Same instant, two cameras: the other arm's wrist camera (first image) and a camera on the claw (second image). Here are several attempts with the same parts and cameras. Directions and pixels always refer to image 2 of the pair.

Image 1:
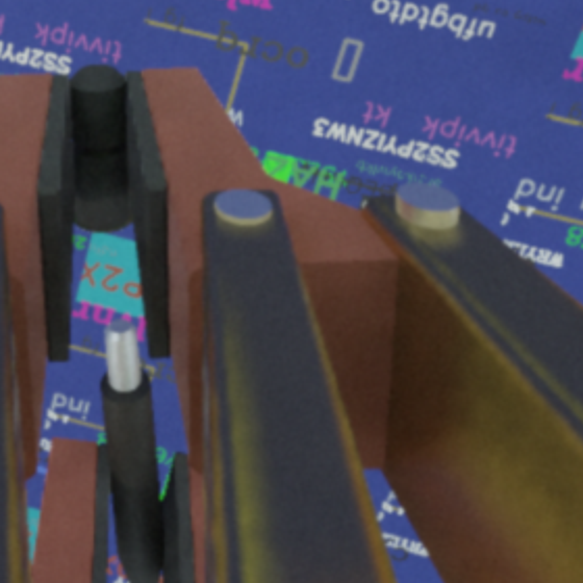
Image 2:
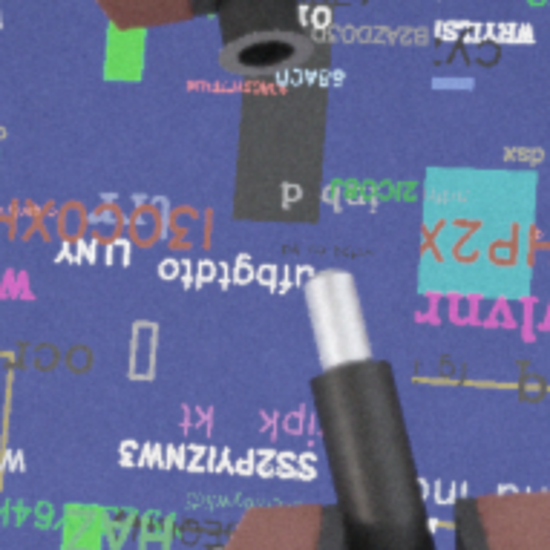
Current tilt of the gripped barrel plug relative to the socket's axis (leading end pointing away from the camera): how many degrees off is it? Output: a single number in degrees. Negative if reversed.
5

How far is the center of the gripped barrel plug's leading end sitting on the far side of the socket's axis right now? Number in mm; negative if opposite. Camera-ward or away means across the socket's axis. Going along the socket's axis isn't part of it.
3
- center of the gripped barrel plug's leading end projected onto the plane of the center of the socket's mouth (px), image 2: [287, 63]
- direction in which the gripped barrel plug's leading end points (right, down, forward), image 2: [-0.23, -0.96, 0.14]
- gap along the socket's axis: 24 mm

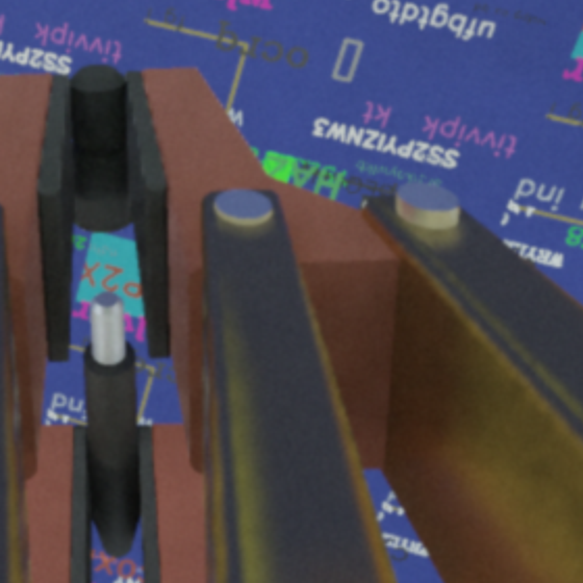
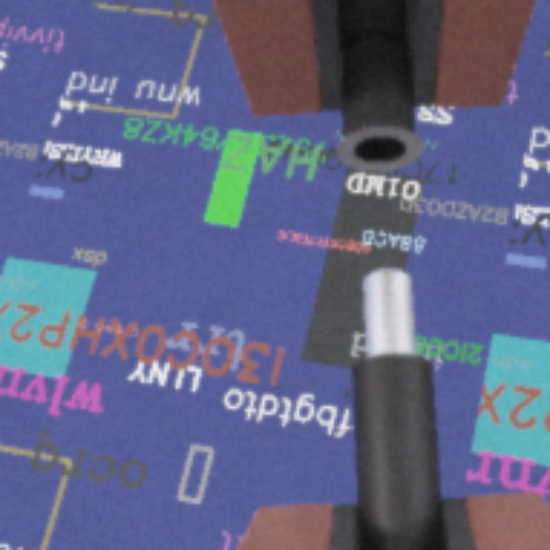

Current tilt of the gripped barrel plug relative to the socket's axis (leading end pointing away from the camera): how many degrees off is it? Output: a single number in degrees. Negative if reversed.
0

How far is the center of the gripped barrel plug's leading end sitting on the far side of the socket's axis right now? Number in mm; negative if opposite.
0
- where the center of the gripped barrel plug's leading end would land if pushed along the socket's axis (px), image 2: [380, 149]
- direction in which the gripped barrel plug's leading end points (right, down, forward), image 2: [-0.05, -0.96, 0.27]
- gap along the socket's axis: 16 mm

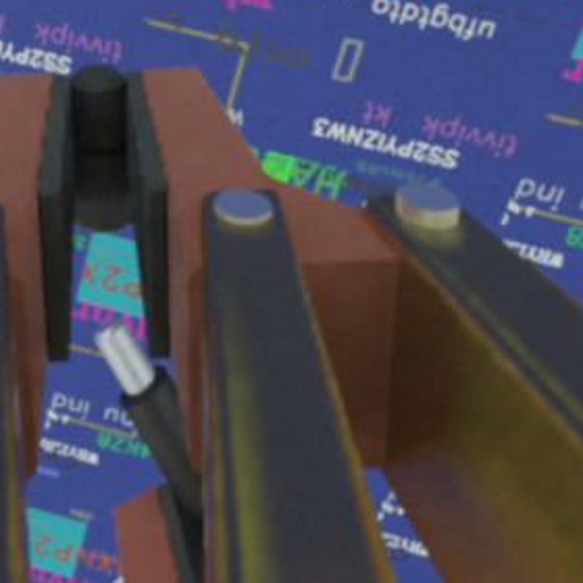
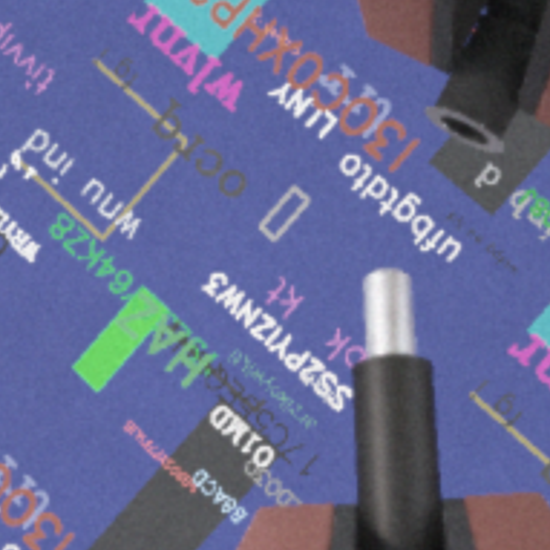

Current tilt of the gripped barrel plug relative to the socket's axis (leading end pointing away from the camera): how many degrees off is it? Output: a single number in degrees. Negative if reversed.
21

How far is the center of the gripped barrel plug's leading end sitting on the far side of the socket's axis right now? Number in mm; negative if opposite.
-2
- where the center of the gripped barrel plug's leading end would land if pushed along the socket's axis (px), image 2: [463, 123]
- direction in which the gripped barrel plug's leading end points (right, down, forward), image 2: [-0.05, -0.96, 0.27]
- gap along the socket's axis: 19 mm

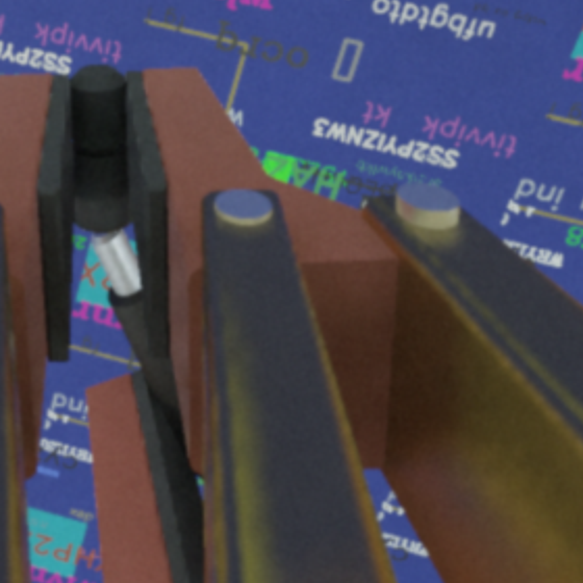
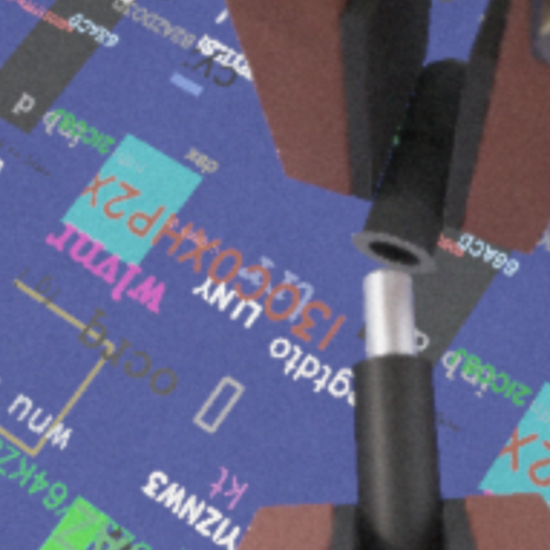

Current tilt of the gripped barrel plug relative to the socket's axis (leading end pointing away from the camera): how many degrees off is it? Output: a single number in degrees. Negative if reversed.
7

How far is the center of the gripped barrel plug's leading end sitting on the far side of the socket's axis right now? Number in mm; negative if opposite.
0
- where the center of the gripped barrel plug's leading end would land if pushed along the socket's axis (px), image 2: [394, 252]
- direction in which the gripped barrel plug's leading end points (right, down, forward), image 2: [-0.05, -0.96, 0.27]
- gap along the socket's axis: 3 mm
